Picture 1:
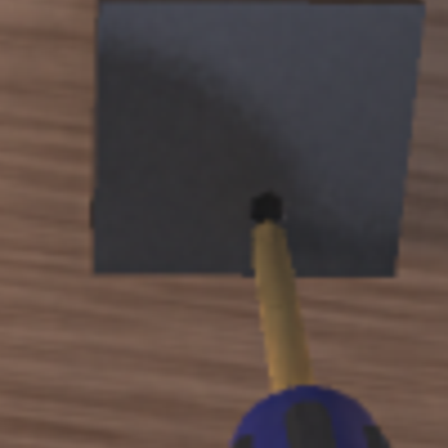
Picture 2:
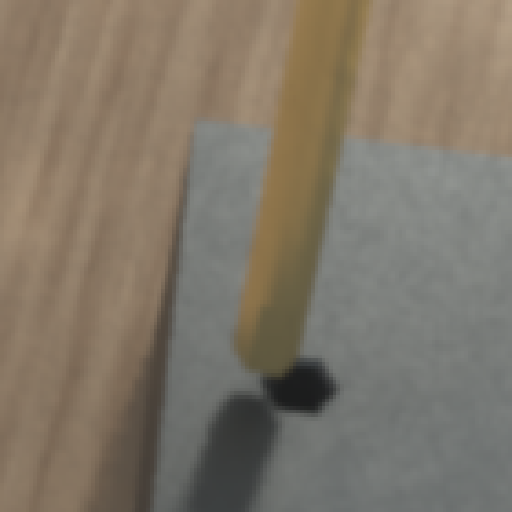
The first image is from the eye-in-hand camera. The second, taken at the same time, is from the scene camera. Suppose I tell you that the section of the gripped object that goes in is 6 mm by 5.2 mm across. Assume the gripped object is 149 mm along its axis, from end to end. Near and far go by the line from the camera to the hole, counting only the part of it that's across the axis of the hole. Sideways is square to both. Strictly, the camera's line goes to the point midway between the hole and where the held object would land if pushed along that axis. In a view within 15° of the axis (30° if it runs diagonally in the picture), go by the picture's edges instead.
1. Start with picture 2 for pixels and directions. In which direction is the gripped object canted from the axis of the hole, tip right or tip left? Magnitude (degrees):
1.3 degrees right

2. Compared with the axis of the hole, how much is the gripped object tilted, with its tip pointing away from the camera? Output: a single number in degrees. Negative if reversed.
-2.7
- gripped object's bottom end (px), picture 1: [267, 237]
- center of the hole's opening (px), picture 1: [268, 210]
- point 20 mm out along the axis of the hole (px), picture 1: [281, 247]
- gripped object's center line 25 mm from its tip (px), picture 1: [276, 288]
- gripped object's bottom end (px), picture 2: [265, 354]
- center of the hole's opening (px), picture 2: [298, 385]
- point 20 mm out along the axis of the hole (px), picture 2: [331, 251]
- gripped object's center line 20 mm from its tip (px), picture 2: [293, 209]
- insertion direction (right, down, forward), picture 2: [0.04, 0.57, 0.82]
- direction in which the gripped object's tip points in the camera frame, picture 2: [0.05, 0.61, 0.79]
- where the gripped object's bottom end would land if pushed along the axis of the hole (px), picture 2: [260, 377]
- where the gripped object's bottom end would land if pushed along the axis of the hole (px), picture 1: [265, 230]

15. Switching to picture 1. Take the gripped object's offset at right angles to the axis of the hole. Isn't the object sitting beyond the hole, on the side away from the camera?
Yes
